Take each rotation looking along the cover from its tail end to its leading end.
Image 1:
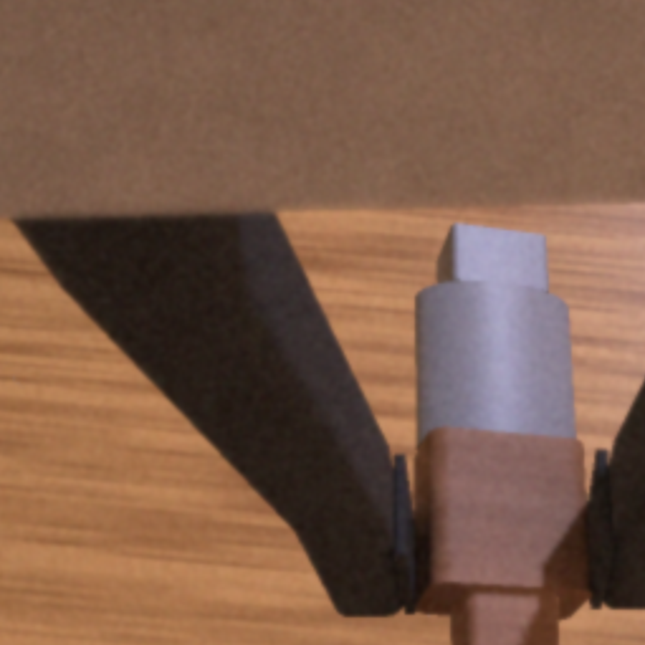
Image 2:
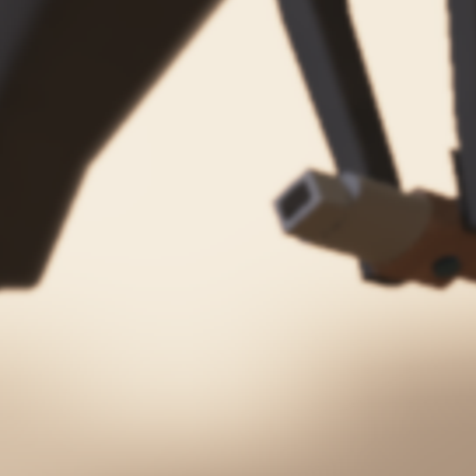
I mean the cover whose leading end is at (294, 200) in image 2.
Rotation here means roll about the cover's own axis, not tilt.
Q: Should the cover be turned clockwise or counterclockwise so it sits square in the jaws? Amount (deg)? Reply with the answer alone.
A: Counterclockwise, 15°

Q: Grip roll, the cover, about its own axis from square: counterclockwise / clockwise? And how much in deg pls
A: Clockwise, 15°
